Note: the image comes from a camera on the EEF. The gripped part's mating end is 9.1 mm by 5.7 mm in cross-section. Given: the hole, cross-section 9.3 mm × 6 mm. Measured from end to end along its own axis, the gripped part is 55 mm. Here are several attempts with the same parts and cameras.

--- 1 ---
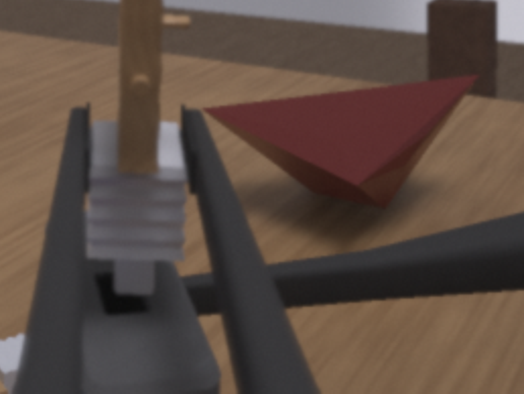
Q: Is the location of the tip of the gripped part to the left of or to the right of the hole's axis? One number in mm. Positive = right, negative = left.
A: 1.8
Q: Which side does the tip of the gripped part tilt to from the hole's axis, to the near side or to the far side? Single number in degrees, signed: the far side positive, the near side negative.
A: -1
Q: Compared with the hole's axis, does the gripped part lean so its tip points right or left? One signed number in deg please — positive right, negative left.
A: 0
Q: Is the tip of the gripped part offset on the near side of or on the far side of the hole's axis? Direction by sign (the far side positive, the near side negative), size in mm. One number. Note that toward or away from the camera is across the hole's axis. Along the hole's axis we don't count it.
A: 0.4
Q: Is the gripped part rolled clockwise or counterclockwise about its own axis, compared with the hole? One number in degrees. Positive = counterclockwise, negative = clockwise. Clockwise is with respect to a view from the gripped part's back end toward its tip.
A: -11
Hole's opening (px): (121, 292)

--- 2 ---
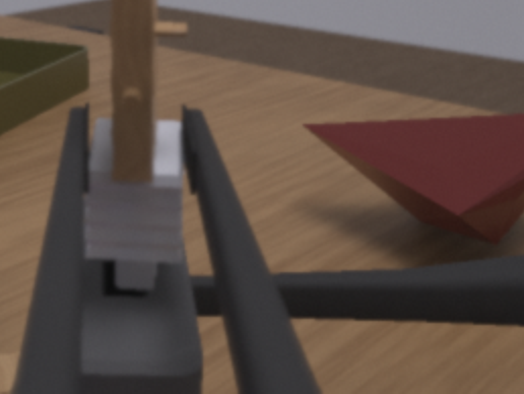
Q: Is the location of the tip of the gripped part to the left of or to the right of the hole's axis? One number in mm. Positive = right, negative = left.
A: 1.9
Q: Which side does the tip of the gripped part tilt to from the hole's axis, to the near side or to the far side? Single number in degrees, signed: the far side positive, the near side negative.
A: 6
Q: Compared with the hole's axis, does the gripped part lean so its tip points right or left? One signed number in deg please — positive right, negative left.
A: 1
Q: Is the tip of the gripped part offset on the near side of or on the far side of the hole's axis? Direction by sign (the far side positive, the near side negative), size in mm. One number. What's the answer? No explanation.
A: 0.2
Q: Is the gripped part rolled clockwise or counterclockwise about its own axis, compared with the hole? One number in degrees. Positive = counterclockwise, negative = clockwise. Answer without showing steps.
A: -6
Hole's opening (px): (124, 275)

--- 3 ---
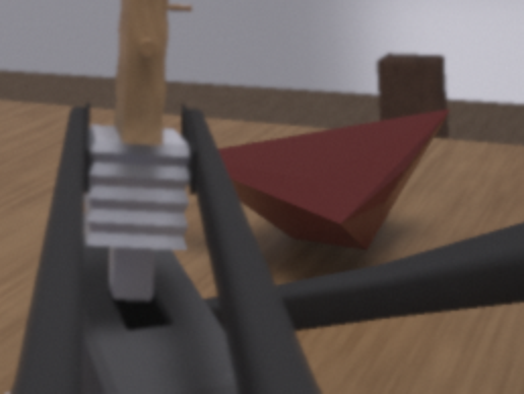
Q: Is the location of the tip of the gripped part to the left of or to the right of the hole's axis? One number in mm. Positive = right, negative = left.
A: -1.5
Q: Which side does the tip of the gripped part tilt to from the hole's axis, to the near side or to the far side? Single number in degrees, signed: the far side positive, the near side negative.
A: -14
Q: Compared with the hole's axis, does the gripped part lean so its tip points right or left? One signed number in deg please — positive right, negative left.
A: -3
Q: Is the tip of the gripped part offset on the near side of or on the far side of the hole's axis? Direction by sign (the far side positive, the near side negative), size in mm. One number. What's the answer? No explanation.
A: -0.5
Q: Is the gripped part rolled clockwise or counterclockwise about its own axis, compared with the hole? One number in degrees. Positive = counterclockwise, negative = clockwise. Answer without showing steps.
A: -12
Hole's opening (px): (140, 307)

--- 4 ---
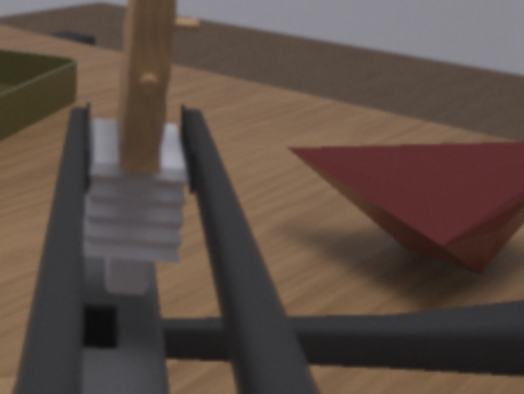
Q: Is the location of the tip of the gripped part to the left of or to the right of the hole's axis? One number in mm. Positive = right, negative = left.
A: 4.2
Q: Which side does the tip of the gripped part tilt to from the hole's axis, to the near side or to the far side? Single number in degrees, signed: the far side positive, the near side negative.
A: 0
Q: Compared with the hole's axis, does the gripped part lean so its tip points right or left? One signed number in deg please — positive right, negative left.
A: -2
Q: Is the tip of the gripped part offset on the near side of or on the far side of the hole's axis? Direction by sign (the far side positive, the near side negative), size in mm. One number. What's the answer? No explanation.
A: 1.6
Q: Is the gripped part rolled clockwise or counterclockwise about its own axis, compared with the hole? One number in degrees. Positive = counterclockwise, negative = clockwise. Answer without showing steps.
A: 0
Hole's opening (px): (95, 325)

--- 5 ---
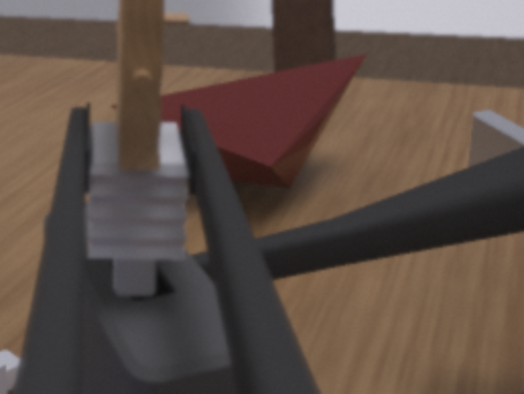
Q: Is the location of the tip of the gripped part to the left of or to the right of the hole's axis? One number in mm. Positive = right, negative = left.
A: -1.3
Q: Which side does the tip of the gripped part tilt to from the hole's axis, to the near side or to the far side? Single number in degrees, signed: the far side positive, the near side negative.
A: -2
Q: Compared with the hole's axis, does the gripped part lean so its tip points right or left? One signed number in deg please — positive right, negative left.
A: 0
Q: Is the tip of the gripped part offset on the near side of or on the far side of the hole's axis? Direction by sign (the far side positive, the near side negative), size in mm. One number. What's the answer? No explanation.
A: -1.3
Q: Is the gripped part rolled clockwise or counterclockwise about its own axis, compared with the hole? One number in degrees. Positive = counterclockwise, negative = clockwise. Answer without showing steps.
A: -20
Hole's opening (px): (142, 276)
